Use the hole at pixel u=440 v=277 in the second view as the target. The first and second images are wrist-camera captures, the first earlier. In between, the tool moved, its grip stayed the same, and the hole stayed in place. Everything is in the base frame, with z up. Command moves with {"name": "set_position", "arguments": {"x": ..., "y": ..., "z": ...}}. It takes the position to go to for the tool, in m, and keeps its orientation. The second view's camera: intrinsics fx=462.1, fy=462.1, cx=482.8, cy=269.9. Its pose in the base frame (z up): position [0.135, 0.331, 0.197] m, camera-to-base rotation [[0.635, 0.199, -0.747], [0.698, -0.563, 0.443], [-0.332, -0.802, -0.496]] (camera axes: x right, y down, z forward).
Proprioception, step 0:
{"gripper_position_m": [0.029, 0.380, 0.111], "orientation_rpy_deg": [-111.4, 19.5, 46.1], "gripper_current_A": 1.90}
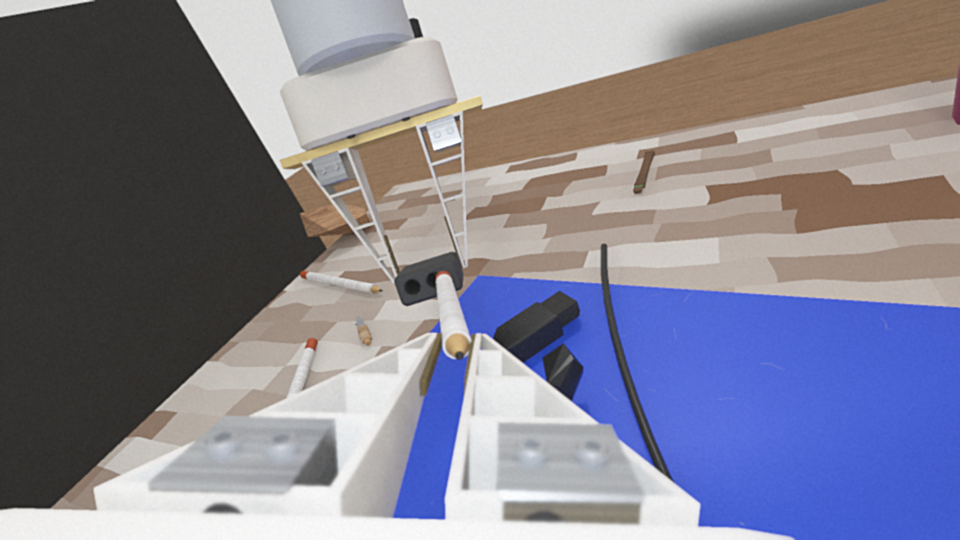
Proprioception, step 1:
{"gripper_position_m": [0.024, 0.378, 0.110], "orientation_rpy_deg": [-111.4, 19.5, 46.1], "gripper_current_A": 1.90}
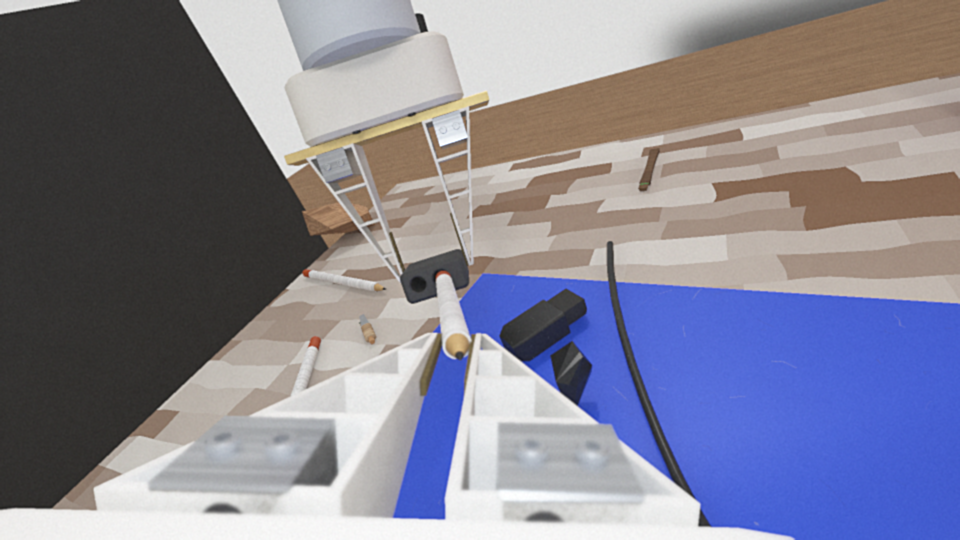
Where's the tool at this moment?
[0.024, 0.378, 0.110]
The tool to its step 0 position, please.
{"name": "set_position", "arguments": {"x": 0.029, "y": 0.380, "z": 0.111}}
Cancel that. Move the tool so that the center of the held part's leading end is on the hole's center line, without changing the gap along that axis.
{"name": "set_position", "arguments": {"x": 0.023, "y": 0.377, "z": 0.110}}
